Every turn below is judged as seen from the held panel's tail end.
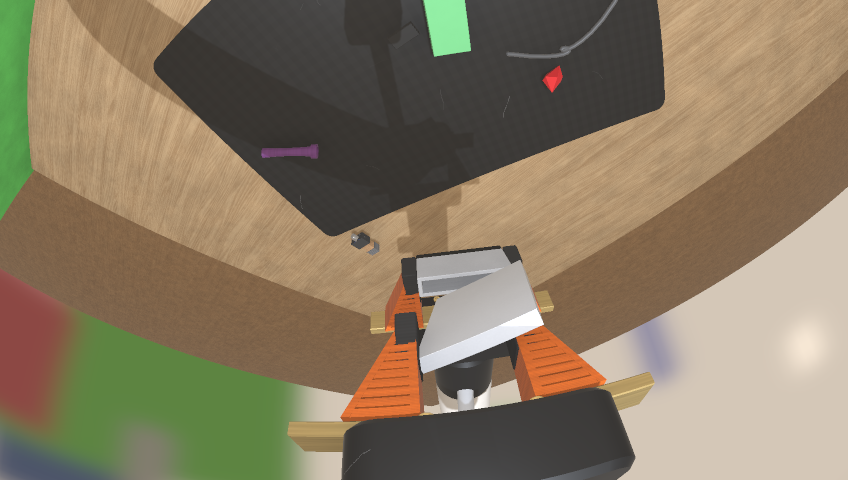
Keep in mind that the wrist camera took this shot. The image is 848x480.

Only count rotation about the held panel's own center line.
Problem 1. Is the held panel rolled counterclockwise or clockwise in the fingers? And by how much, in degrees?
22° counterclockwise
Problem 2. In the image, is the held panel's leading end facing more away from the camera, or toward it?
away
